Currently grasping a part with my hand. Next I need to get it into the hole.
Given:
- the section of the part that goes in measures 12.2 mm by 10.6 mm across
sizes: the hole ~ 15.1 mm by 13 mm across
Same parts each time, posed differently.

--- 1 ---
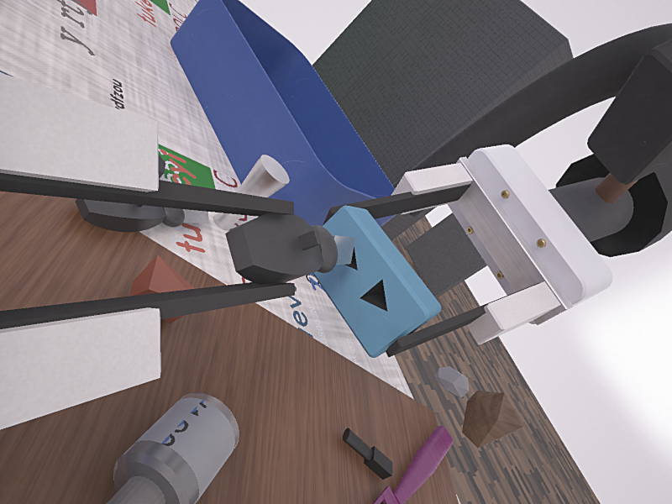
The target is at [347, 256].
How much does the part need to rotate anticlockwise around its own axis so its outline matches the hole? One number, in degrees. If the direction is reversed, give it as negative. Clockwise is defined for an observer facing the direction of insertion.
+20.5
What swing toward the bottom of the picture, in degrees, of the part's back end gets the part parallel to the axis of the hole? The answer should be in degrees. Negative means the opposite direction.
0.0
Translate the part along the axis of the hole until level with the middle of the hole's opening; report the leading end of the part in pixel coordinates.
[354, 248]

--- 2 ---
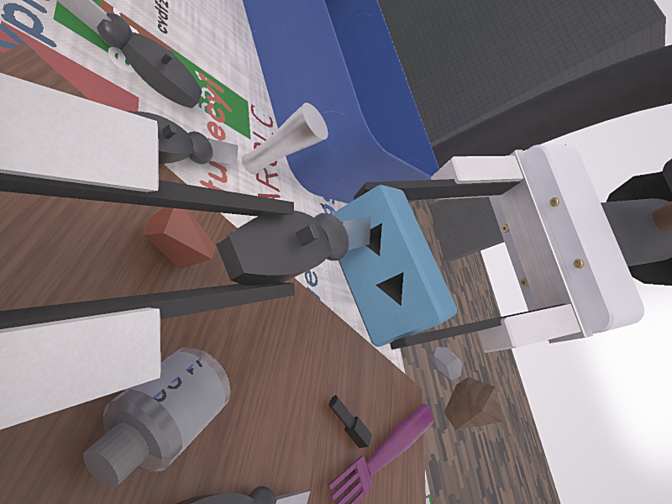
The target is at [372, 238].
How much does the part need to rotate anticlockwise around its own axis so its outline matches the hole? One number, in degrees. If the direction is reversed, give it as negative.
+2.4
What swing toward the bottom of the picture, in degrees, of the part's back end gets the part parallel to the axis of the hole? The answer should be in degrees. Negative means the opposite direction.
-6.8
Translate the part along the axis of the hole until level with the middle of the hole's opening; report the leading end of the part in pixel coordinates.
[368, 229]

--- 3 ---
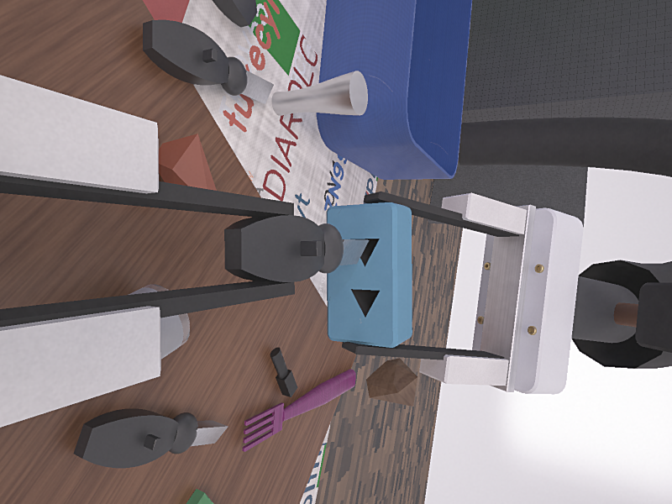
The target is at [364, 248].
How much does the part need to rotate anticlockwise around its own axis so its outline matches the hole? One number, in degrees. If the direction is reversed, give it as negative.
0.0
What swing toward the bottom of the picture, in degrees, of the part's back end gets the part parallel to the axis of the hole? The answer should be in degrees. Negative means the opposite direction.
0.0
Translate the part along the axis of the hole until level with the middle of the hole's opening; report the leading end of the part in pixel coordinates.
[364, 248]

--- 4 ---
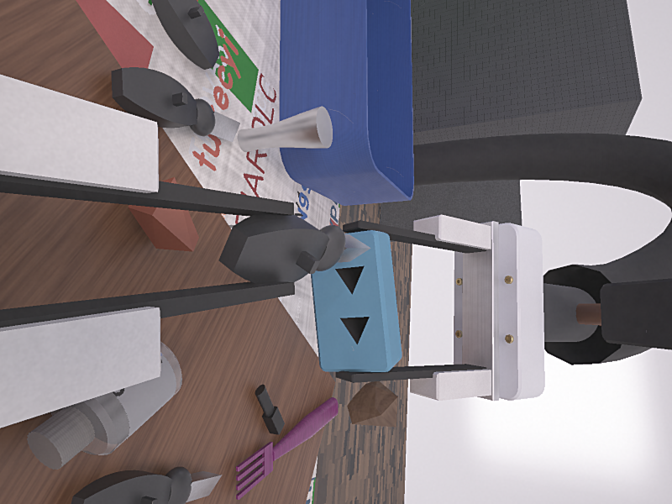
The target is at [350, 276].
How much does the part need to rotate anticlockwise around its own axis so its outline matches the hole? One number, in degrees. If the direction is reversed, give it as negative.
+36.4
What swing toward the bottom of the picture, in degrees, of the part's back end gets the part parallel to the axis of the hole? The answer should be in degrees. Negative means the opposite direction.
-0.4
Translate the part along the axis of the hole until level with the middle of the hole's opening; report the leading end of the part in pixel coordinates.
[363, 248]
